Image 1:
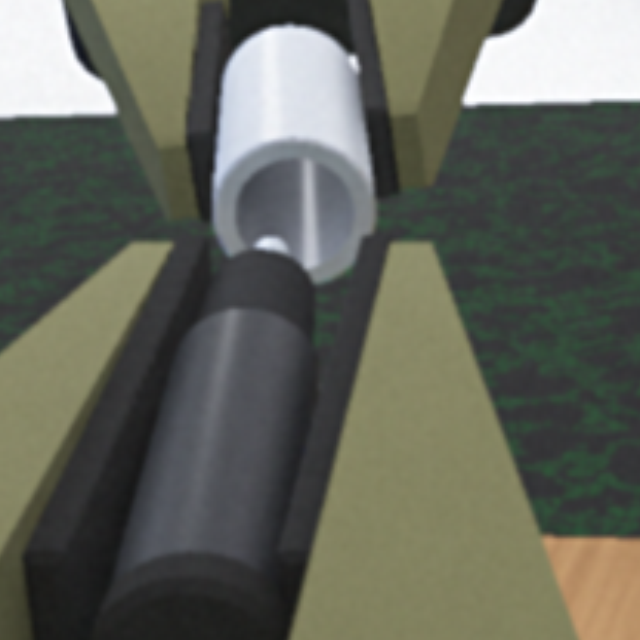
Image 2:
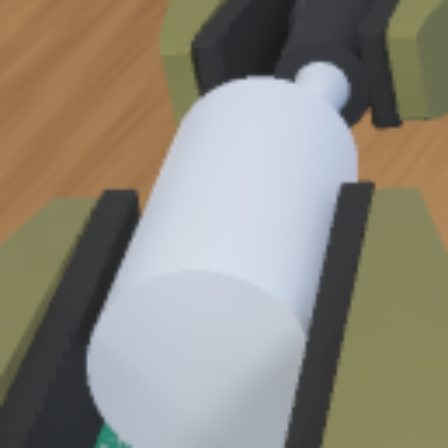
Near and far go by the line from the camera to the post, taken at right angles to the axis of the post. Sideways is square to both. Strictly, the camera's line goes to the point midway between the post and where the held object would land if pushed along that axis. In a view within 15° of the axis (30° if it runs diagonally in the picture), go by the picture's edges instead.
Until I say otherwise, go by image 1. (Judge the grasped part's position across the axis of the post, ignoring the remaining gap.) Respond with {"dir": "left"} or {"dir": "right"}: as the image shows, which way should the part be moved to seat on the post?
{"dir": "left"}
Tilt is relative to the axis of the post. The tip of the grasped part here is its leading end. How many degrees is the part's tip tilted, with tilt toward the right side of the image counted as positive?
4.1°
